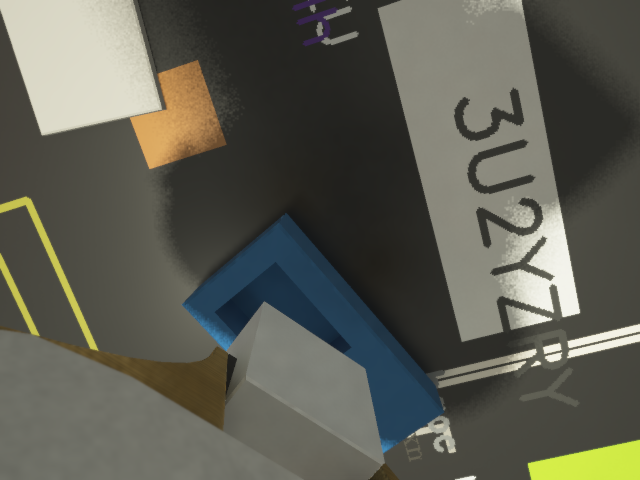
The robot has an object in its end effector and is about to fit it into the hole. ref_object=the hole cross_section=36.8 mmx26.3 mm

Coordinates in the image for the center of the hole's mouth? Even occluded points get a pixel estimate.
[283, 329]

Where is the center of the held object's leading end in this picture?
[291, 364]

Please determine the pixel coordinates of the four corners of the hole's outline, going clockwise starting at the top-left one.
[214, 312], [275, 261], [351, 347], [290, 392]

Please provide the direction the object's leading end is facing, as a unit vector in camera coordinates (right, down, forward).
[-0.02, -0.27, 0.96]

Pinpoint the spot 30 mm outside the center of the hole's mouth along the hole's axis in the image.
[267, 378]

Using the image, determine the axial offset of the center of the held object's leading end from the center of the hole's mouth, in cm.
3.17

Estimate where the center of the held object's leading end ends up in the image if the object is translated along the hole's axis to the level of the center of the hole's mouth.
[303, 315]

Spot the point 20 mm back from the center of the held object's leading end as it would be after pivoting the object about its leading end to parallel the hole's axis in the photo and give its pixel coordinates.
[280, 411]

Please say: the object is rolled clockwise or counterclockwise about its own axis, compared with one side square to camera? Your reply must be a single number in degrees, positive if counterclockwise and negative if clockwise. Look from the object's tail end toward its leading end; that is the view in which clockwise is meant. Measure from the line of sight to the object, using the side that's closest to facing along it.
-31.8

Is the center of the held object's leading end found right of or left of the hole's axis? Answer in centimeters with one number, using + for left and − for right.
-0.50

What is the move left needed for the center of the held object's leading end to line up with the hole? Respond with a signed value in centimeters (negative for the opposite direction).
+0.50

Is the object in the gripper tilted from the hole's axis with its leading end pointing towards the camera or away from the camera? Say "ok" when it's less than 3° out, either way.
ok

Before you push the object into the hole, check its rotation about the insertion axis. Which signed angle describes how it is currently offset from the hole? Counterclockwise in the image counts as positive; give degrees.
+12.9°

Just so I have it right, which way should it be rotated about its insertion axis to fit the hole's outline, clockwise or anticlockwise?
Clockwise

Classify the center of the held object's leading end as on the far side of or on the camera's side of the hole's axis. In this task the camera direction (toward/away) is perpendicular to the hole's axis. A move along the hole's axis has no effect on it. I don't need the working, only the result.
Camera's side

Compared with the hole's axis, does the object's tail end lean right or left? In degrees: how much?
4.7° right
